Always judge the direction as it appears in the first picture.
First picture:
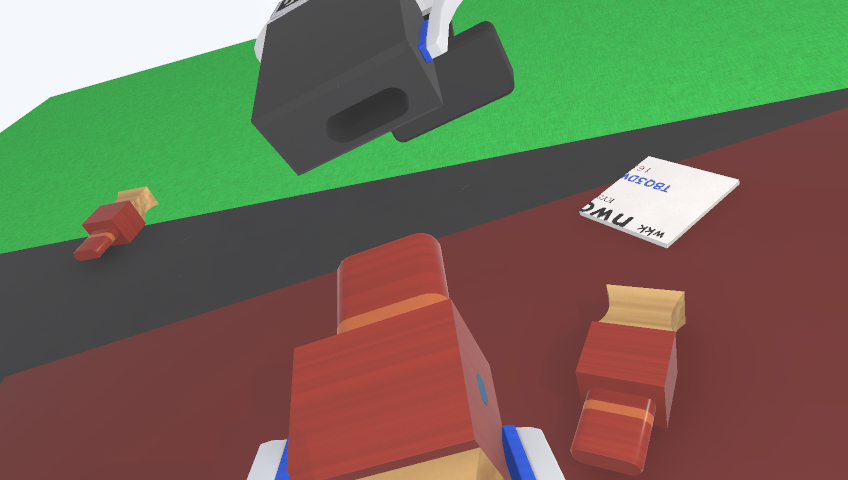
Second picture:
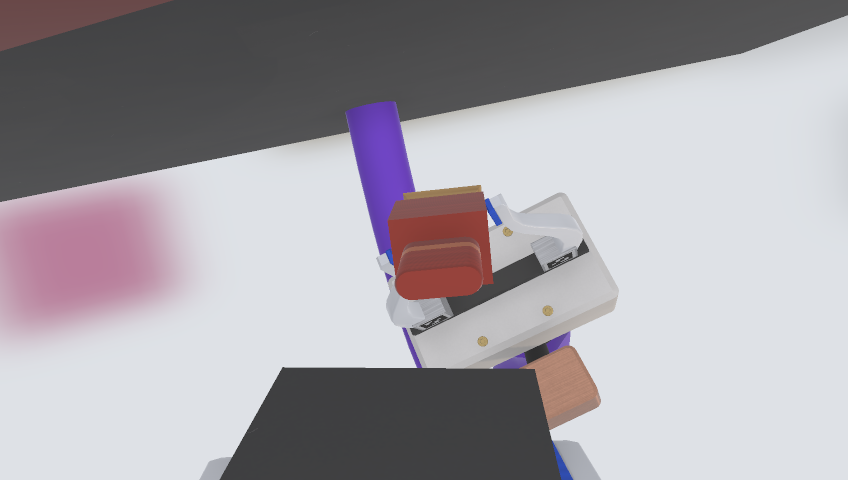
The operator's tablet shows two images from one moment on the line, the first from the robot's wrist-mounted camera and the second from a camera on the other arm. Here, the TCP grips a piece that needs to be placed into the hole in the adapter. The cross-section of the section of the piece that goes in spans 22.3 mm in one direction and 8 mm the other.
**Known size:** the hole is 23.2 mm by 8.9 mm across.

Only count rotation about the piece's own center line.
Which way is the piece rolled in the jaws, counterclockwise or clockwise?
counterclockwise
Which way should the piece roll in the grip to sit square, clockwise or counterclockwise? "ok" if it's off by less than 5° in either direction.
clockwise
